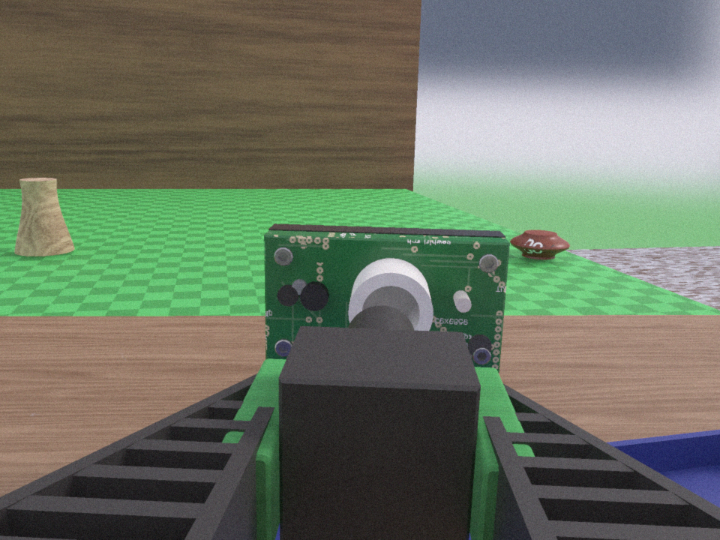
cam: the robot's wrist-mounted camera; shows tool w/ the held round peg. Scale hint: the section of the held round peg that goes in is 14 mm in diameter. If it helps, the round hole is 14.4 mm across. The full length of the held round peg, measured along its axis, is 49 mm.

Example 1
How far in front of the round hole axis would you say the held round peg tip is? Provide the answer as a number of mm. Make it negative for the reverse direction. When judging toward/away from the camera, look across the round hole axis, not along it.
3.7
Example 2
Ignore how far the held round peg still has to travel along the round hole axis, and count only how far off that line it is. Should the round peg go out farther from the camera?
Yes
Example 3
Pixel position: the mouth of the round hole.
(390, 313)
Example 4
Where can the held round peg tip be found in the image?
(380, 338)
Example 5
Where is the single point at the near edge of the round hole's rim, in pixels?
(391, 285)
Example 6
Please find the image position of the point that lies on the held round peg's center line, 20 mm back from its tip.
(379, 379)
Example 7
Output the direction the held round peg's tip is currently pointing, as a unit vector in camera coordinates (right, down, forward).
[0.05, -0.24, 0.97]
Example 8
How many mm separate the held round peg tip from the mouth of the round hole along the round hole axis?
28.4 mm
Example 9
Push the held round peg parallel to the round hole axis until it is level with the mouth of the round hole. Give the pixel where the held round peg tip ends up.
(382, 299)
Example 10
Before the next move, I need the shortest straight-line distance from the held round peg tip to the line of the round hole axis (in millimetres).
4.3
